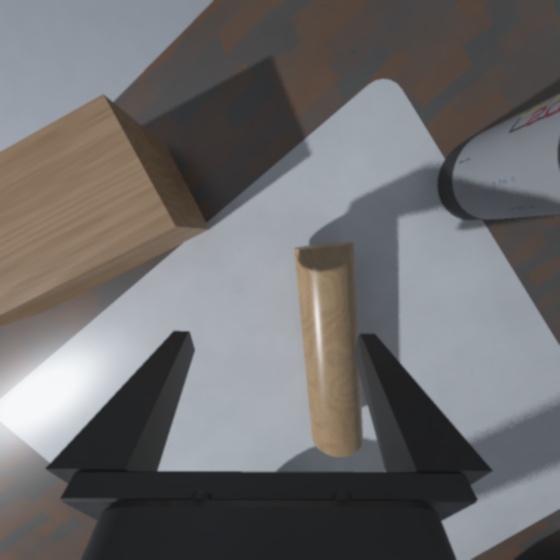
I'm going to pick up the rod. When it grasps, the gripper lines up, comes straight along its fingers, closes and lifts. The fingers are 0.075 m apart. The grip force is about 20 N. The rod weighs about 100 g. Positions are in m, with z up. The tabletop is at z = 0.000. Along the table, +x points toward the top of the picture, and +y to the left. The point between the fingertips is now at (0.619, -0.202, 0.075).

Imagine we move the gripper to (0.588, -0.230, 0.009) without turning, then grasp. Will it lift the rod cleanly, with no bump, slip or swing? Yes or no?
Yes
